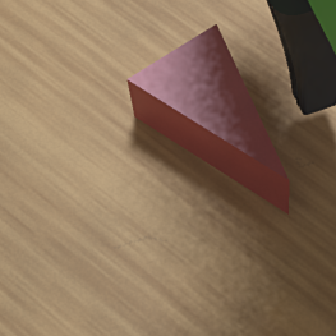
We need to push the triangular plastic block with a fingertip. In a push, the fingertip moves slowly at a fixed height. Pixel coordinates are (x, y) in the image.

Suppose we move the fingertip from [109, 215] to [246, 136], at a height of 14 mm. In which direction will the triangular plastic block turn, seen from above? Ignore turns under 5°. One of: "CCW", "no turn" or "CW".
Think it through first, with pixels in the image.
In the image, it goes mostly right.
The center of mass is at [211, 111]. Projected to the push's height, it's at [210, 104].
The push's line passes below the center of mass.
Pushing right, below the center of mass, turns it counterclockwise.
Answer: CCW
